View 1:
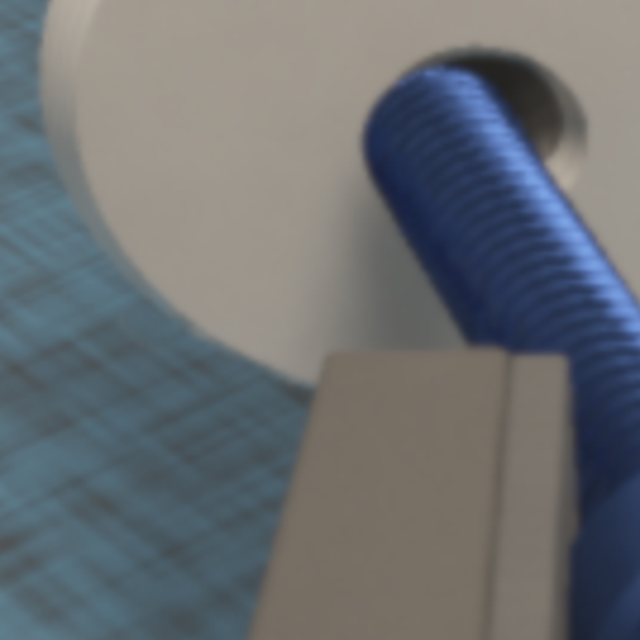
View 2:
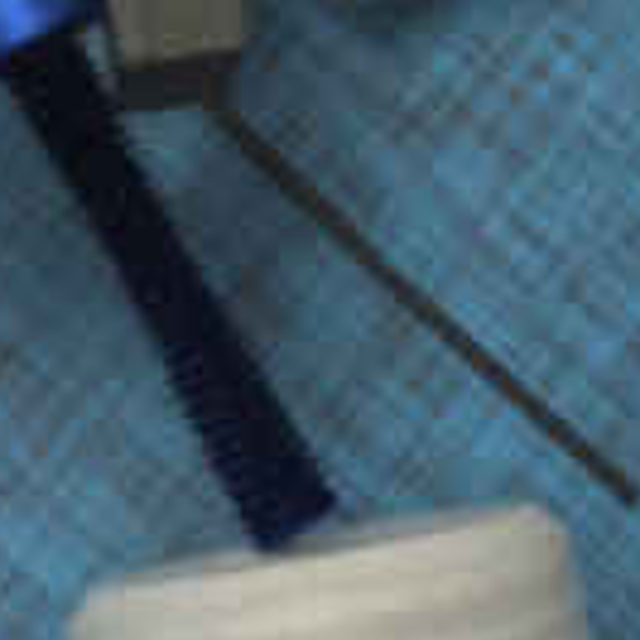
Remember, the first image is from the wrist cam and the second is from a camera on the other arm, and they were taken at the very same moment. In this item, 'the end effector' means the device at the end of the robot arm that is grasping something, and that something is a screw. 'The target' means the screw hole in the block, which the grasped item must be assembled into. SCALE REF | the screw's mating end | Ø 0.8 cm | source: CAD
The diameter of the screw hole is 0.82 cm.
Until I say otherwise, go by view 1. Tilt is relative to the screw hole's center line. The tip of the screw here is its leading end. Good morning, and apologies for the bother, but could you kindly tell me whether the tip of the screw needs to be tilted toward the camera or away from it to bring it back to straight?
Toward

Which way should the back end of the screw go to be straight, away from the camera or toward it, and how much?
Away from the camera, 9 degrees.

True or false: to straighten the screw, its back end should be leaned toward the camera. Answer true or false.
false

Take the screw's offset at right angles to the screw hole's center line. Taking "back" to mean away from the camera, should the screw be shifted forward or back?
back

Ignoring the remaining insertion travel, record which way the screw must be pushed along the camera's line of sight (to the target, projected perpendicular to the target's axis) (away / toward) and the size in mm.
Away, 1 mm

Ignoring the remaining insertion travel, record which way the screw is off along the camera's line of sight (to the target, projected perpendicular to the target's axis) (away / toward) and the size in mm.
Toward, 1 mm

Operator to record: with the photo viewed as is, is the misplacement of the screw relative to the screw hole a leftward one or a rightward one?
Leftward

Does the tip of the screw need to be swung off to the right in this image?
Yes.

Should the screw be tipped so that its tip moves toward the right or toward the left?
Its tip should move toward the right.
